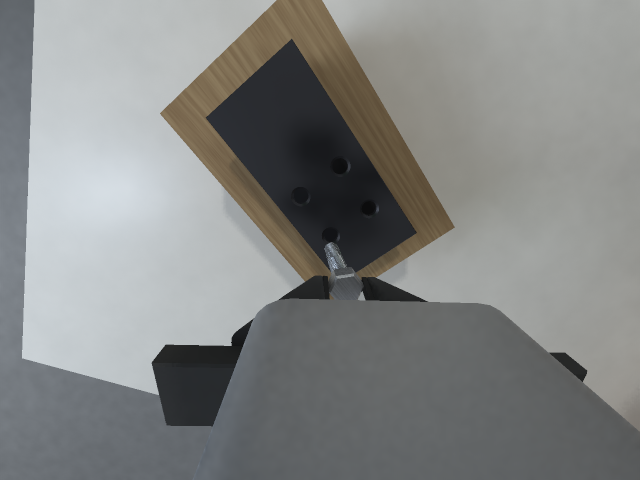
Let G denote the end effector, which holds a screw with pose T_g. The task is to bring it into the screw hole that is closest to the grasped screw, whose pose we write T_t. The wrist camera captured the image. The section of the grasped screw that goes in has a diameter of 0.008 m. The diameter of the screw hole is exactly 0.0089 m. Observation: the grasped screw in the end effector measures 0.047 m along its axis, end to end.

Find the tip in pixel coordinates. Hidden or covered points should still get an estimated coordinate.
(331, 248)

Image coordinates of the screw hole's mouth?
(330, 236)

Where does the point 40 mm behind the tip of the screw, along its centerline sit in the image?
(343, 281)

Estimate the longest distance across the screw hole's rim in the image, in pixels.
15 px

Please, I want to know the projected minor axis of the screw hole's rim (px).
14 px

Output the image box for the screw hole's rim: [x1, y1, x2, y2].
[323, 229, 338, 242]

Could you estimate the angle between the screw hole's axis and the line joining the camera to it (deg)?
19°

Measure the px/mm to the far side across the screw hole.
1.5

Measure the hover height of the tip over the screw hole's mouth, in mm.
14.3 mm

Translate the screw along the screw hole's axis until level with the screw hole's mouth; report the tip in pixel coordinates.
(330, 240)

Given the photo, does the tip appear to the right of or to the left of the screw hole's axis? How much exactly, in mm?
left, 1.0 mm

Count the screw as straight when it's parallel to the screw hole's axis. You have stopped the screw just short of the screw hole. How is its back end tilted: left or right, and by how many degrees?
Right, 4°

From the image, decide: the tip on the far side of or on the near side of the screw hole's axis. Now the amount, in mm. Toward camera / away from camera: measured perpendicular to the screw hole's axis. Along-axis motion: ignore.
far side, 2.7 mm

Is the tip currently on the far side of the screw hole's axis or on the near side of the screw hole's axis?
far side

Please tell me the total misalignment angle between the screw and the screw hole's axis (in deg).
4°
